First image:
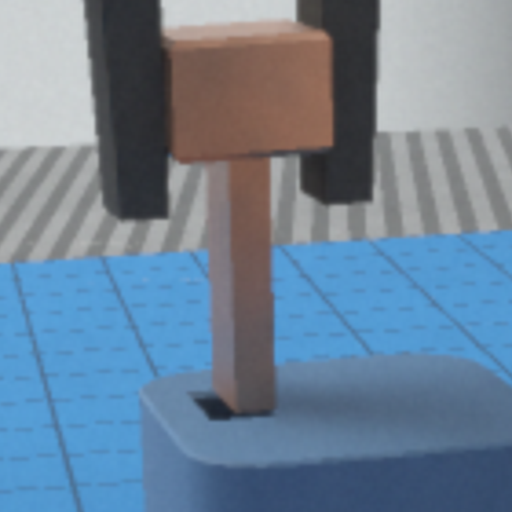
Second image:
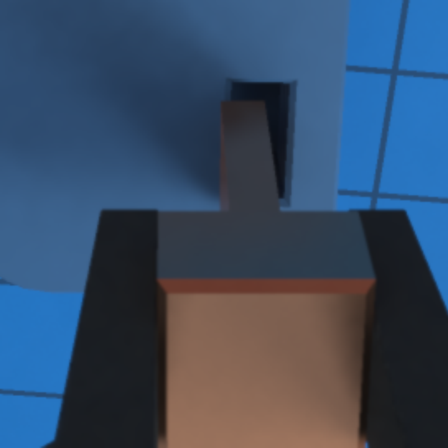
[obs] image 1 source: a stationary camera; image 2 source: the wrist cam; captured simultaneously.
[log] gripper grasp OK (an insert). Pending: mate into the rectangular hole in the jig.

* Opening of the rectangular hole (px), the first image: [230, 403]
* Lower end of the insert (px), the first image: [244, 399]
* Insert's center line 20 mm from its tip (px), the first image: [239, 255]
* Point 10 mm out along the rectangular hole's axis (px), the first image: [228, 332]
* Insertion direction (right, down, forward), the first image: [0.05, 0.92, 0.38]
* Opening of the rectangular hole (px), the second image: [258, 143]
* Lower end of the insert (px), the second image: [241, 153]
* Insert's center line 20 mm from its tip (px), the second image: [249, 227]
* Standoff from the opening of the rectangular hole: 0.2 mm
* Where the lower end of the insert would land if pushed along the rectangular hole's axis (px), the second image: [241, 152]
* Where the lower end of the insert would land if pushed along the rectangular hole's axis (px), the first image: [244, 400]

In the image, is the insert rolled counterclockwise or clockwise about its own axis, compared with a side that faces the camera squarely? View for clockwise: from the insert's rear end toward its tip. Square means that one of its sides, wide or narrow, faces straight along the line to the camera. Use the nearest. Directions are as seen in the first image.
Counterclockwise

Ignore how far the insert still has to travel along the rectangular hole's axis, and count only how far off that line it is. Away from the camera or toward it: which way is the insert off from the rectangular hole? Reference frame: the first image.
away

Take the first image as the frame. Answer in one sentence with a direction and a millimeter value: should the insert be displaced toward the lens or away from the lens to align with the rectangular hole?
It should be displaced 1.7 mm toward the lens.
